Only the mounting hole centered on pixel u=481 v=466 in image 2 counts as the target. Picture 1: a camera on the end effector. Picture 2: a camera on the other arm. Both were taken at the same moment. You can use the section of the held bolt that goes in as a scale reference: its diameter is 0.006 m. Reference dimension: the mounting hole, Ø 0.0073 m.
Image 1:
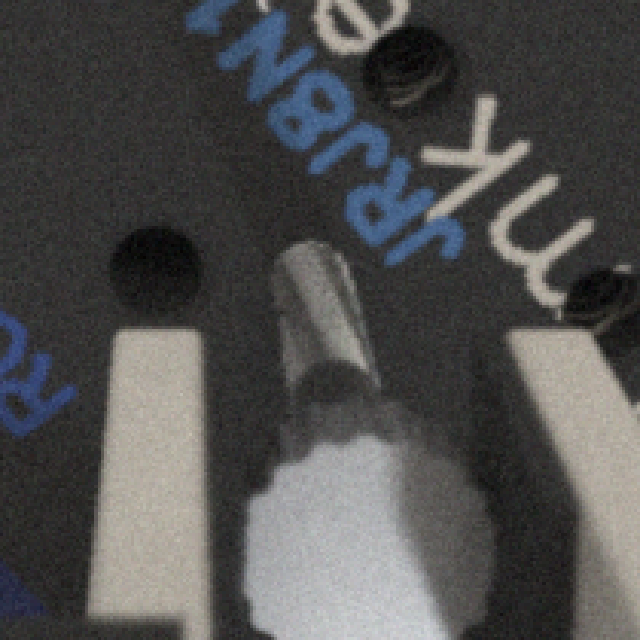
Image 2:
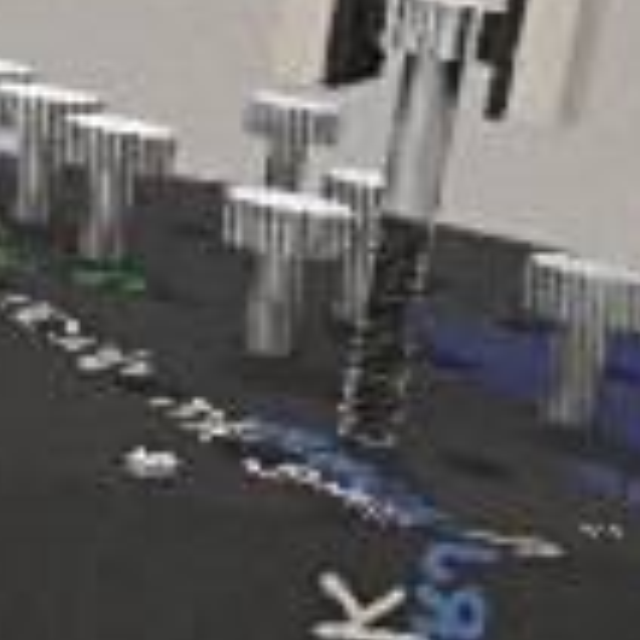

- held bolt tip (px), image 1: (310,277)
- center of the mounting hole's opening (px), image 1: (155,275)
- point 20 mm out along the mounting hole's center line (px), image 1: (151,379)
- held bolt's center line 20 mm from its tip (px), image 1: (332,384)
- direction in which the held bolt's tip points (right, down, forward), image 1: [-0.01, -0.21, 0.98]
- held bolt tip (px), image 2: (366,438)
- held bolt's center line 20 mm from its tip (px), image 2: (402,239)
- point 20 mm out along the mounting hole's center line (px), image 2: (521,266)
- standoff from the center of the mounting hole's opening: 0 mm
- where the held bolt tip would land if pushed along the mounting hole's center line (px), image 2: (365,440)
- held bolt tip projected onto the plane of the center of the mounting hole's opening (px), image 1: (310,276)
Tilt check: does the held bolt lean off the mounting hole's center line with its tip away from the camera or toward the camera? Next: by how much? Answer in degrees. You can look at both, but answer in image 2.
1 degree toward
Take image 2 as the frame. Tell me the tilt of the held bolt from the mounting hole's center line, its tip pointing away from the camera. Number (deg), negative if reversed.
-1
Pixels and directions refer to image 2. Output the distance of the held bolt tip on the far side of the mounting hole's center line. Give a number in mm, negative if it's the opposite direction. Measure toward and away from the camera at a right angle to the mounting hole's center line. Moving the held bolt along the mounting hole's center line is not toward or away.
2
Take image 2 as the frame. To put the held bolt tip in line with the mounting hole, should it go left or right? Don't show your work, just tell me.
right
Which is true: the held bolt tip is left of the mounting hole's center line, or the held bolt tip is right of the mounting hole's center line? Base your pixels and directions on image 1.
right
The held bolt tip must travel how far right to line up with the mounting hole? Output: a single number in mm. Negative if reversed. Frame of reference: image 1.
-12
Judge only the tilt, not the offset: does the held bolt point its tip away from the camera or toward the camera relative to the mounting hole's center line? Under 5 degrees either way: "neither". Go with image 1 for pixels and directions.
neither
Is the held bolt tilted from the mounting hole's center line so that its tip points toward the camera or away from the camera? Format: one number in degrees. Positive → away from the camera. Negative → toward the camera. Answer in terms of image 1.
-1
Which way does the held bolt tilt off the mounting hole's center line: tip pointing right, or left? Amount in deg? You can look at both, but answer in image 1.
0 degrees
